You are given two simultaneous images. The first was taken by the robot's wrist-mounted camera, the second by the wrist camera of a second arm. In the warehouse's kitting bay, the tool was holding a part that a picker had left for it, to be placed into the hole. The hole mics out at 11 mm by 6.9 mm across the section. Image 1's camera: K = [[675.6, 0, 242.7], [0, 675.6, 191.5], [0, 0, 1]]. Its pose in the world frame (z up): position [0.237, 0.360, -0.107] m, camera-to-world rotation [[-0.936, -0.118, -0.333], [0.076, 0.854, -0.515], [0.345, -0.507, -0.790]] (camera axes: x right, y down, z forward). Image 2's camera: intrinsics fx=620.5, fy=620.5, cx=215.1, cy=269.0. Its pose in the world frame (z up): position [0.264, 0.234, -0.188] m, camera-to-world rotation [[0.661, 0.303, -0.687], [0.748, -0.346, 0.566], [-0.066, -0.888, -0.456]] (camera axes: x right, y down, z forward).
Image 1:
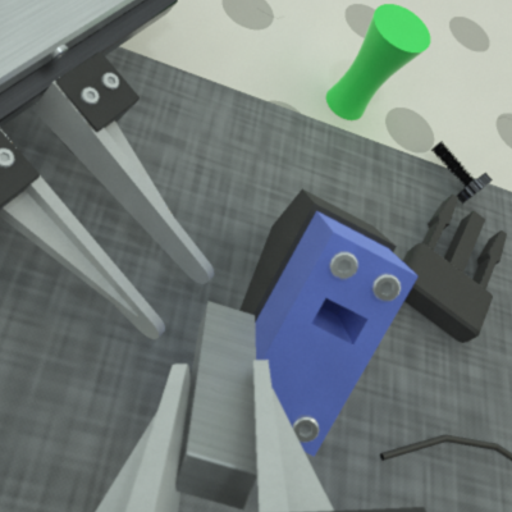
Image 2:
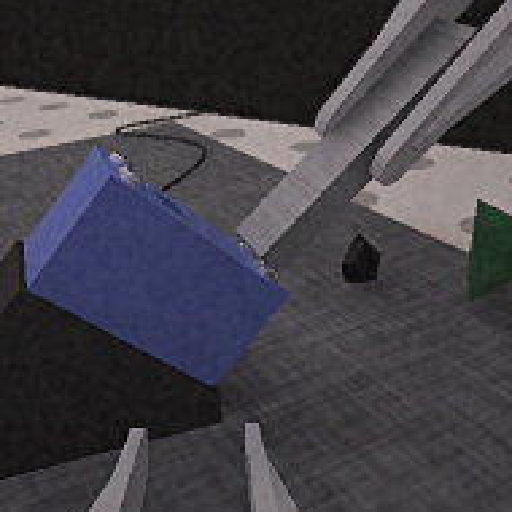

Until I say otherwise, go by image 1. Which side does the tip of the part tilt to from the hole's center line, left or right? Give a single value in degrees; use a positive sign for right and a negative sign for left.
+3.3

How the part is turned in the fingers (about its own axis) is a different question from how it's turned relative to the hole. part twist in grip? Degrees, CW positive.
+21.3°

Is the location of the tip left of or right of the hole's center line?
left

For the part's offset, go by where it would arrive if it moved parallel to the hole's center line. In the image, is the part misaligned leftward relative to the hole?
Yes

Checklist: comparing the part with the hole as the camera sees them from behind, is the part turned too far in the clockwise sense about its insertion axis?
No

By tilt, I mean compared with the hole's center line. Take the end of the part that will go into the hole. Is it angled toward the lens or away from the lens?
Toward the lens

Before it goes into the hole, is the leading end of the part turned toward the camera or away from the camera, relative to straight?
toward

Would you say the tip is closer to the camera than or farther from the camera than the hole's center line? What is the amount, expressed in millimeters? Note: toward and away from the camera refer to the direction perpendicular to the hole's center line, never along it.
closer, 9 mm

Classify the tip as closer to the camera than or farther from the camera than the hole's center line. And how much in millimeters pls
closer, 9 mm

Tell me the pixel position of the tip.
(226, 321)

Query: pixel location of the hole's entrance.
(339, 321)

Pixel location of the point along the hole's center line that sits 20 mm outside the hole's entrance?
(356, 354)

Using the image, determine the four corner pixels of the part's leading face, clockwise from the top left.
(208, 300), (254, 315), (245, 341), (199, 327)

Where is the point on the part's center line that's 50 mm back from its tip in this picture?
(216, 465)

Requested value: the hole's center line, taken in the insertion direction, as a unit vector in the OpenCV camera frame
[-0.03, -0.14, 0.99]

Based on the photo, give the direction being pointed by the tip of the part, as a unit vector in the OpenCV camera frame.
[0.01, -0.24, 0.97]

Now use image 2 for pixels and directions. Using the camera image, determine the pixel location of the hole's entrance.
(169, 204)

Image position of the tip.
(256, 253)

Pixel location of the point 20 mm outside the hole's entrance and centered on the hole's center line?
(227, 129)

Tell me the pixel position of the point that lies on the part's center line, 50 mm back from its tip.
(447, 51)

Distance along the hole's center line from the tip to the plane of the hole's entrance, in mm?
5 mm

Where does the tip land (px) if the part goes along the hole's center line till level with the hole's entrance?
(239, 273)

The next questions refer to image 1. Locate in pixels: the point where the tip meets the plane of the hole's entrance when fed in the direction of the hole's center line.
(226, 313)
